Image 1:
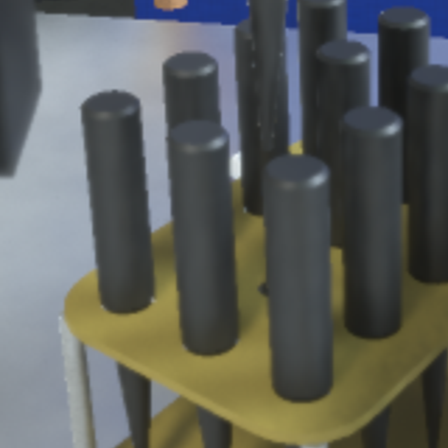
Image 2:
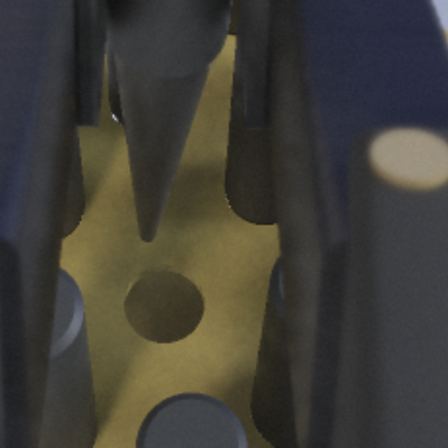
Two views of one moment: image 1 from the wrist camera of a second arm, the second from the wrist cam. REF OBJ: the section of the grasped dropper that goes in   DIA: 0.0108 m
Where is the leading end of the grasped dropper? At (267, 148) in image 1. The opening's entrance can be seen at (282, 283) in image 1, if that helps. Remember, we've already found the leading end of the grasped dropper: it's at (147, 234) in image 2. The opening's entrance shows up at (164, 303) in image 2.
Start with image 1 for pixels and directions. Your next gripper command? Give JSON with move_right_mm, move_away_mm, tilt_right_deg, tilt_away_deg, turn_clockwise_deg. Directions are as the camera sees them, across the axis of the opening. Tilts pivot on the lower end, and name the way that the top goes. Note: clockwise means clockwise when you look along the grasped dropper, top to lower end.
{"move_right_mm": 2.2, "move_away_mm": 4.5, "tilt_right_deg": -2, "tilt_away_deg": 0, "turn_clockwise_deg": 0}

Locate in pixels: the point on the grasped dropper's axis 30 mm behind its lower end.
(267, 14)

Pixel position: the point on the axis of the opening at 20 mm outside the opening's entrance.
(279, 204)

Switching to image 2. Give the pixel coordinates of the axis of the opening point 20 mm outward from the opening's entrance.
(164, 250)

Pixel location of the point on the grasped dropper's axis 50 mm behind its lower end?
(165, 30)

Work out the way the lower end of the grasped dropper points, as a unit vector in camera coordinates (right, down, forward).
[-0.05, 0.60, 0.80]

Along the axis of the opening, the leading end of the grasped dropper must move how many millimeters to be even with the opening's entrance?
35.9 mm

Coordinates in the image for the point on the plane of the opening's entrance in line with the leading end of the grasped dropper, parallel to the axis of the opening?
(149, 332)

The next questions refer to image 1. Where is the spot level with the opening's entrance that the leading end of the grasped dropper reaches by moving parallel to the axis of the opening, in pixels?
(273, 295)

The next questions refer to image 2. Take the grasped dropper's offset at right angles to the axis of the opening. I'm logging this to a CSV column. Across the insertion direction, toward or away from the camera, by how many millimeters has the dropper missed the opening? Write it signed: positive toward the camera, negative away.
4.4

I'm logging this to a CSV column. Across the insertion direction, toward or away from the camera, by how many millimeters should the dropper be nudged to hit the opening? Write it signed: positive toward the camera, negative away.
-4.4
